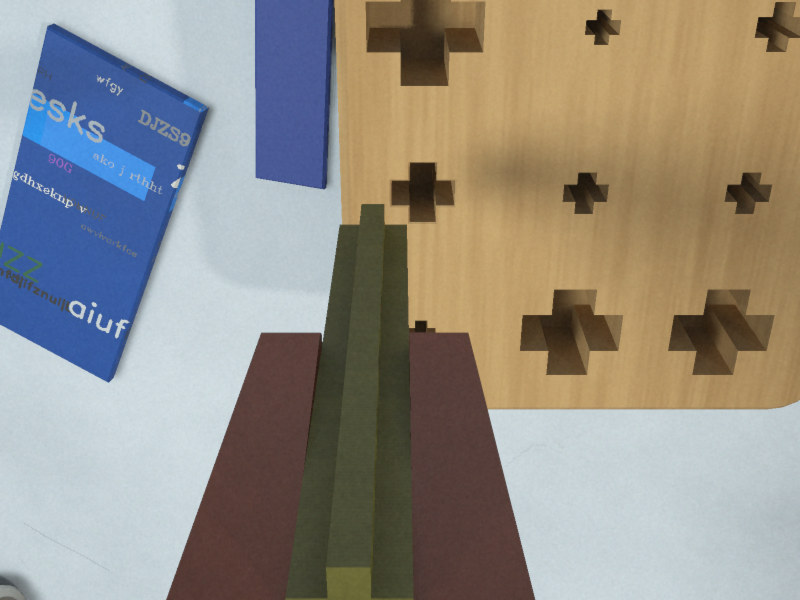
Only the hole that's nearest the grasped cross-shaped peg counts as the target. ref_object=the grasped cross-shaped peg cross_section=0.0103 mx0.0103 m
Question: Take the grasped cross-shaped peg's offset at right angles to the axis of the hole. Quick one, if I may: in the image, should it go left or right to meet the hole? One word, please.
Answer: right

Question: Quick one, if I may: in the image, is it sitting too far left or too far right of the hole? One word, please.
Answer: left

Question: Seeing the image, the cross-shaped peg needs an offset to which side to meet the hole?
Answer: The right

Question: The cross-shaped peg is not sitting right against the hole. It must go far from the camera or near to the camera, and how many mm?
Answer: Far from the camera, by 4.7 mm.

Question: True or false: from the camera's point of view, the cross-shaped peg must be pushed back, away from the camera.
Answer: True
